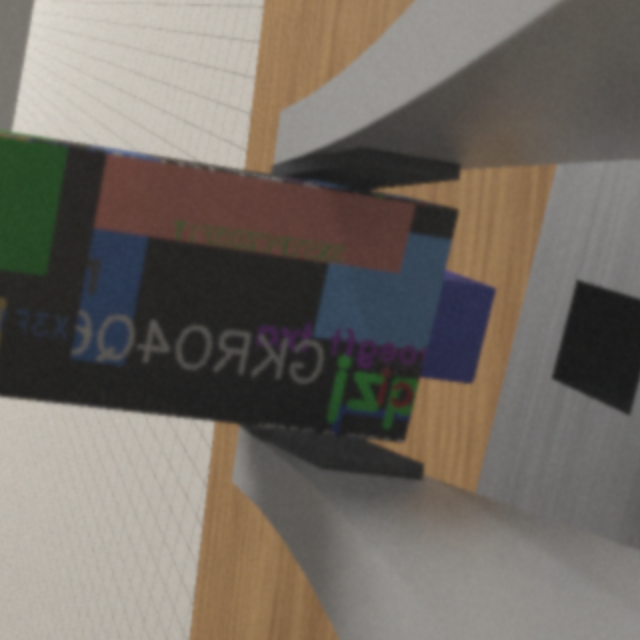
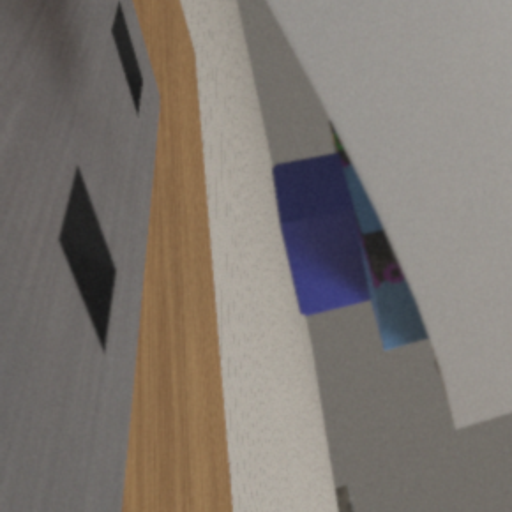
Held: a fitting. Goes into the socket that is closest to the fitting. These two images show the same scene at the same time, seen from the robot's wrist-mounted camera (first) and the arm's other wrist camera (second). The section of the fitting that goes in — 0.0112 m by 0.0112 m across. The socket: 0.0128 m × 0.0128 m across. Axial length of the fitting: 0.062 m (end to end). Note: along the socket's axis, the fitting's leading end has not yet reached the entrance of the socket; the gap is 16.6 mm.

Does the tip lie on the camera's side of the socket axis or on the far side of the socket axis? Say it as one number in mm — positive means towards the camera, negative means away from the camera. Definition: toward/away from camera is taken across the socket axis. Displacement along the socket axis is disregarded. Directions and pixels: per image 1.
-3.0

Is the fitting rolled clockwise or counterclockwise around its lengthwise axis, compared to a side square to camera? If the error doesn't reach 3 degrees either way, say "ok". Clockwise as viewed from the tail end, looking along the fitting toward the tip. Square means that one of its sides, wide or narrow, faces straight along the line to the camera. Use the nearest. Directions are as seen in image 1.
Clockwise

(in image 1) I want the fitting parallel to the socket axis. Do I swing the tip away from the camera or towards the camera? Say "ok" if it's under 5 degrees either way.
ok

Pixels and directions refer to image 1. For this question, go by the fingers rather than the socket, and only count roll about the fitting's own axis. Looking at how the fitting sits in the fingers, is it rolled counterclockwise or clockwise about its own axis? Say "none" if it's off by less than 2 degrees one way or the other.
Clockwise

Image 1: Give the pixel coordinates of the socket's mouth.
(602,344)

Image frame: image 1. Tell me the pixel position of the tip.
(457,323)

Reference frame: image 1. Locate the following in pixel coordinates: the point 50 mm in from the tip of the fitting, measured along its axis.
(38,264)

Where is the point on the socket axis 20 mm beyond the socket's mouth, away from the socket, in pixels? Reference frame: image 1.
(446,322)

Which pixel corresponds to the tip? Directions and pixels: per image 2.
(285,239)

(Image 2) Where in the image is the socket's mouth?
(90,256)

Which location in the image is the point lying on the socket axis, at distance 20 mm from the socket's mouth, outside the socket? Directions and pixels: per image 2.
(316,210)

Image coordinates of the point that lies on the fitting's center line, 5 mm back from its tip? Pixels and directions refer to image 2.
(336,228)

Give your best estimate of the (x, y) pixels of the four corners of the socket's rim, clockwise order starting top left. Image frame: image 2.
(77,163), (116,270), (104,355), (58,239)

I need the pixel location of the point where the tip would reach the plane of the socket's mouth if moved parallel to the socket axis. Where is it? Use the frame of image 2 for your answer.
(100,279)

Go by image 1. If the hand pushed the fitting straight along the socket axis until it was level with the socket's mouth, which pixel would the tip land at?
(582,340)

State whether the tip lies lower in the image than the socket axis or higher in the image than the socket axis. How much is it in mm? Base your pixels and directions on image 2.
Lower, 2.2 mm

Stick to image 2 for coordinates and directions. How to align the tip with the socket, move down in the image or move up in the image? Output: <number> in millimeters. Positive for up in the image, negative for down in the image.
2.2
